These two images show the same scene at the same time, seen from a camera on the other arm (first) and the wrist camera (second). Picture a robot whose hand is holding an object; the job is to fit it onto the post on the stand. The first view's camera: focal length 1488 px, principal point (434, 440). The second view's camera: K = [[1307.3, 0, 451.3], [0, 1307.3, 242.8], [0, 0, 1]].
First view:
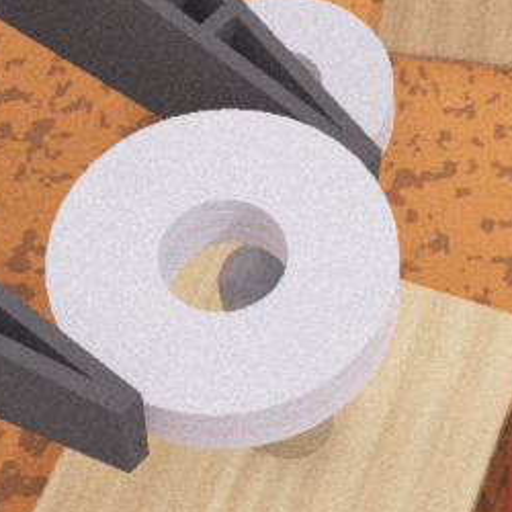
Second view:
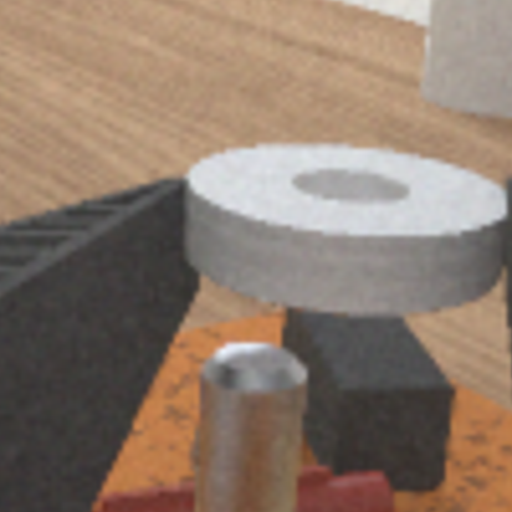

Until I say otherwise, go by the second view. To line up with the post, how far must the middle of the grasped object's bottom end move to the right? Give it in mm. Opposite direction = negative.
-10.9
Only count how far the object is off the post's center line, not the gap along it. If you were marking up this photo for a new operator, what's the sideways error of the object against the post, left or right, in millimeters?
Right, 10.9 mm
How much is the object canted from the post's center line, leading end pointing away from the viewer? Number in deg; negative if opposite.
0
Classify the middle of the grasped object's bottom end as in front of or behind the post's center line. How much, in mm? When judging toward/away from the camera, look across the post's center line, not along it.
3.5 mm behind
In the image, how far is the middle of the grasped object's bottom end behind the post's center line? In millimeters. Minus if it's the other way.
+3.5
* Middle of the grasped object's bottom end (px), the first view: (232, 296)
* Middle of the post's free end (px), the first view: (266, 273)
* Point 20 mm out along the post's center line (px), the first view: (252, 193)
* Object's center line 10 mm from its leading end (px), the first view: (223, 255)
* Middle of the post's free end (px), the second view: (254, 356)
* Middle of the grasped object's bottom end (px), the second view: (344, 258)
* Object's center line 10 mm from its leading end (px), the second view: (351, 186)
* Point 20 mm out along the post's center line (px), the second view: (264, 214)
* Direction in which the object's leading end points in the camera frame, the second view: [-0.11, 0.95, 0.30]
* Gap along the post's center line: 13.6 mm
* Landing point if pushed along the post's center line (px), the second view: (336, 352)
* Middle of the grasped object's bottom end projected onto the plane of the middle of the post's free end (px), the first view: (243, 346)
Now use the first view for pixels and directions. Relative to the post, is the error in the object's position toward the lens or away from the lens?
Toward the lens
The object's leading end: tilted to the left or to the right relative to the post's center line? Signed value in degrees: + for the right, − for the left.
0
